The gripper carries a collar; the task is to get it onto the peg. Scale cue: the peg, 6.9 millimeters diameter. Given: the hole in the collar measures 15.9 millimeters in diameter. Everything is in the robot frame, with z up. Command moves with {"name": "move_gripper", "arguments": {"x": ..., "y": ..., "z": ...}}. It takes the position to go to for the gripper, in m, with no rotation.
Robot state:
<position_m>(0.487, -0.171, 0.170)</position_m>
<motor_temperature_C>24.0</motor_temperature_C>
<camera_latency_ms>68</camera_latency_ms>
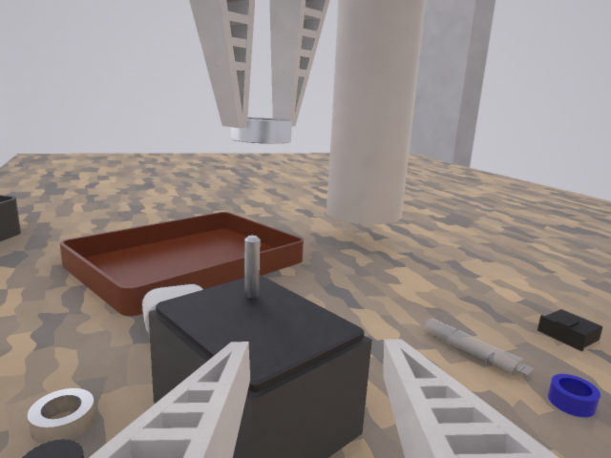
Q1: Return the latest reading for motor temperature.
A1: 24.0 C

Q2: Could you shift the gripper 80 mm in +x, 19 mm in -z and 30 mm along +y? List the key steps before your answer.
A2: Now at (0.487, -0.171, 0.170)
Move by (0.080, 0.030, -0.019)
x: 0.487 + 0.080 = 0.567
y: -0.171 + 0.030 = -0.141
z: 0.170 - 0.019 = 0.151
Final answer: {"name": "move_gripper", "arguments": {"x": 0.567, "y": -0.141, "z": 0.151}}
